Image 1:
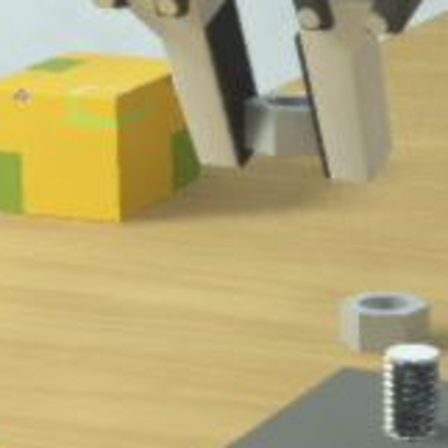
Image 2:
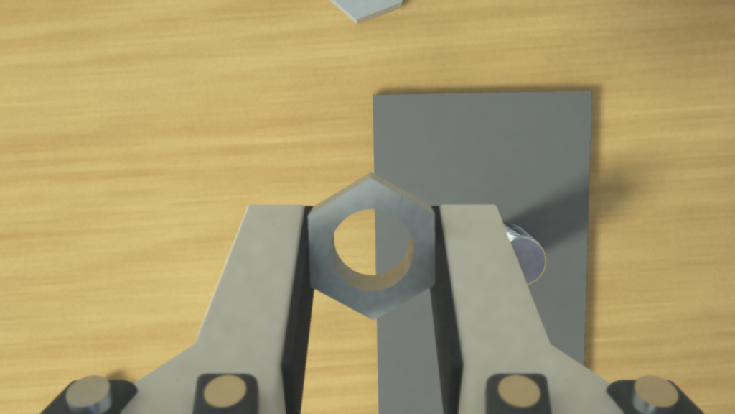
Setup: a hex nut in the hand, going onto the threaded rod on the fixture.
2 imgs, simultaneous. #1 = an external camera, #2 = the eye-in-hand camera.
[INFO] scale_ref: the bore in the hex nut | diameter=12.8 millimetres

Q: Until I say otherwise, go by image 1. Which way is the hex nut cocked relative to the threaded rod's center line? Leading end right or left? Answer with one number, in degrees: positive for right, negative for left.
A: 0

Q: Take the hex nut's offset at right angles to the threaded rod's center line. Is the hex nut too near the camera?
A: No

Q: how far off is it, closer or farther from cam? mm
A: farther, 26 mm

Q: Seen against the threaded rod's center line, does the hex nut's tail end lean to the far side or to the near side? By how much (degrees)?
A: 0 deg
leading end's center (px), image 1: (296,147)
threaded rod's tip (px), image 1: (412,352)
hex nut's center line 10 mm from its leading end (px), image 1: (296,102)
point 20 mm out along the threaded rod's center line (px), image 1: (413,261)
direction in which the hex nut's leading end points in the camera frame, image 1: [-0.03, 0.93, 0.36]
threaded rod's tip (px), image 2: (521,261)
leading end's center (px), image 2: (372,237)
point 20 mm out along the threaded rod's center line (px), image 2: (542,284)
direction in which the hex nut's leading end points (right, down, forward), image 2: [0.00, -0.15, 0.99]
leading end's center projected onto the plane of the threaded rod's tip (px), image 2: (372,205)
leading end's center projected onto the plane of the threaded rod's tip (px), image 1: (297,317)

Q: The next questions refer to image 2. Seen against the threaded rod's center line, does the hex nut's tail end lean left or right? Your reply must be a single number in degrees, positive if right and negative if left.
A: 0

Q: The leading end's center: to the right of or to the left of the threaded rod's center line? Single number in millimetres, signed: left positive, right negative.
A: 34

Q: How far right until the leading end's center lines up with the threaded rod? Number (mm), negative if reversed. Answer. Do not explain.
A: 34
